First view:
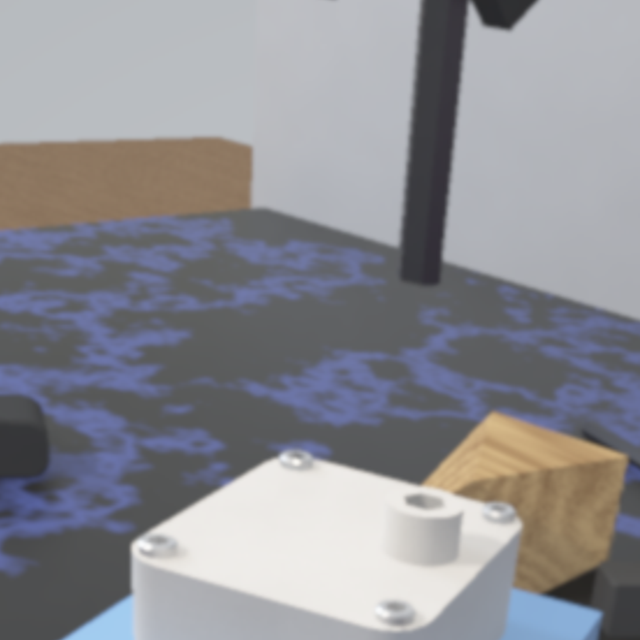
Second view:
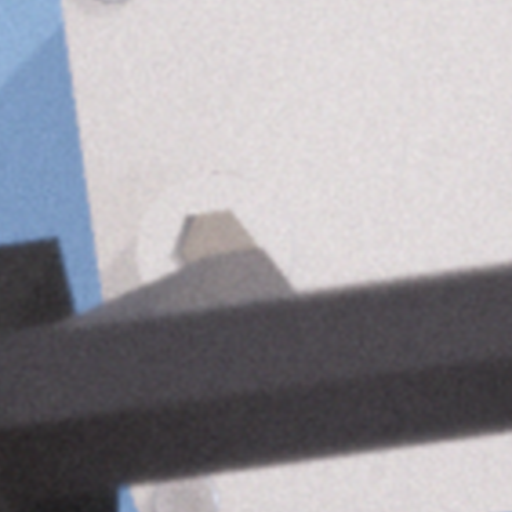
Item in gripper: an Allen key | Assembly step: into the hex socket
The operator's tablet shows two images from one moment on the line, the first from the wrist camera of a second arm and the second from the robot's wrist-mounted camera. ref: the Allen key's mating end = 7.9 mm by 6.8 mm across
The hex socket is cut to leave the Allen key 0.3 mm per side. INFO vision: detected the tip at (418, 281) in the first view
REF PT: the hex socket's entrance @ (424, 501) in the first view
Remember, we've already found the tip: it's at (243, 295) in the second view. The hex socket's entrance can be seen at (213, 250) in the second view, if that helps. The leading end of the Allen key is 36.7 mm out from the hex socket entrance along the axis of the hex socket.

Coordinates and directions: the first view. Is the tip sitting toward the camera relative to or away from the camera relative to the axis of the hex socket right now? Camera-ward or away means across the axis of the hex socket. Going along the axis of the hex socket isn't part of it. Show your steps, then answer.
Tip at (418, 281), hex socket at (424, 501)
Gap along the axis ≈ 36.7 mm
Pushed straight in, it lands at (398, 489)
Its miss has a component of 8.7 px away from the camera
Scale that way ≈ 2.02 px/mm
Offset = 8.7 / 2.02 = 4.3 mm
Answer: Away

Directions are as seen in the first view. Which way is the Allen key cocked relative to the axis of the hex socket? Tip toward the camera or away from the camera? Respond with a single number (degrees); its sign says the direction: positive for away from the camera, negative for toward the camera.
0

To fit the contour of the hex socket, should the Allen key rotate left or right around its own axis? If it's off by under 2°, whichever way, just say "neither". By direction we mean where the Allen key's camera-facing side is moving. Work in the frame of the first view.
neither
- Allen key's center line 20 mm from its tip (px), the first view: (430, 150)
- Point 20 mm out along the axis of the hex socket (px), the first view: (436, 391)
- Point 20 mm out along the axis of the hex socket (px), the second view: (185, 263)
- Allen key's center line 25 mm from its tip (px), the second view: (202, 326)
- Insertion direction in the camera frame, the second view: [0.00, 0.02, 1.00]
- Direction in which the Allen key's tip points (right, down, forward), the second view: [0.00, 0.02, 1.00]
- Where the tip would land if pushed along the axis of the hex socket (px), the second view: (282, 266)

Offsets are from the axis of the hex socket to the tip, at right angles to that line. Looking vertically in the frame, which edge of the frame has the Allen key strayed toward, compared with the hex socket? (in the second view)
The bottom edge
